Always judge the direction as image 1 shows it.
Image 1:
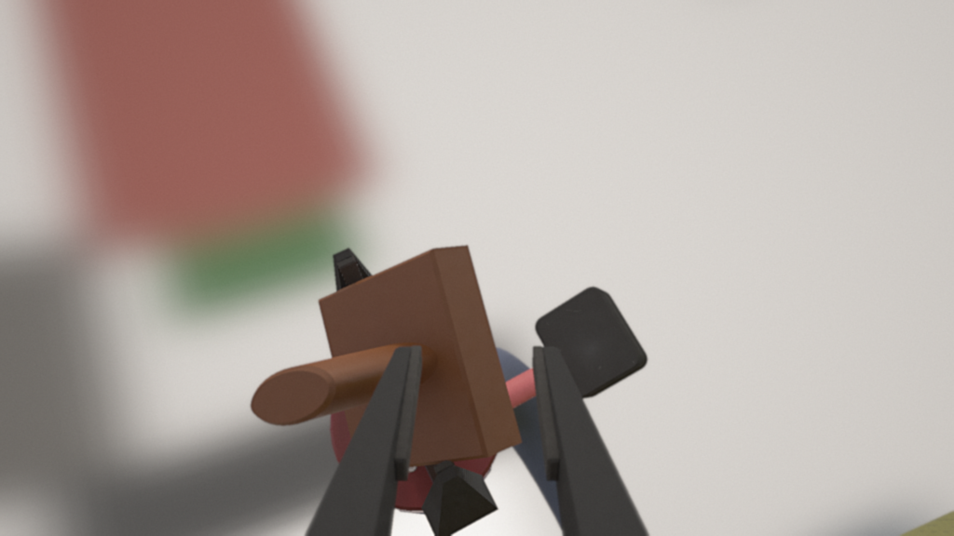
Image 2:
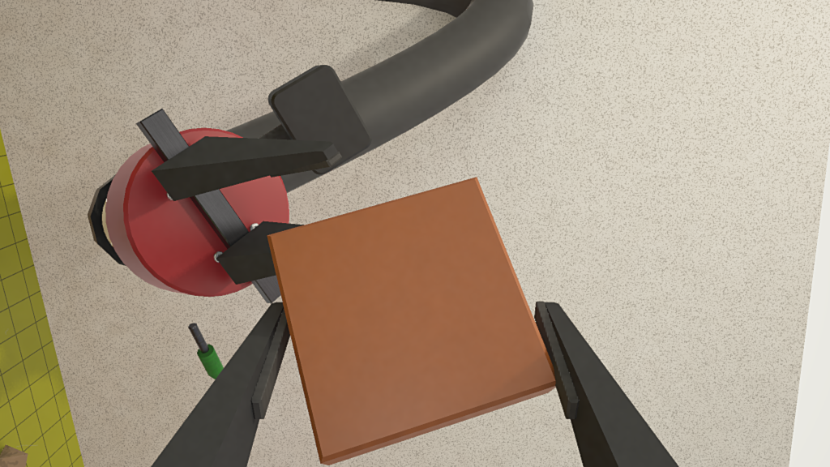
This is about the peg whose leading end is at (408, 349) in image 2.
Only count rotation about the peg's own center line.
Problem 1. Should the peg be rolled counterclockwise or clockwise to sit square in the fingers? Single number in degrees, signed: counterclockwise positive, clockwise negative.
17
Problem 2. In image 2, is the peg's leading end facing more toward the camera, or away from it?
away
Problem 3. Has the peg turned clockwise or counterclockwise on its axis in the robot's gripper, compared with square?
clockwise
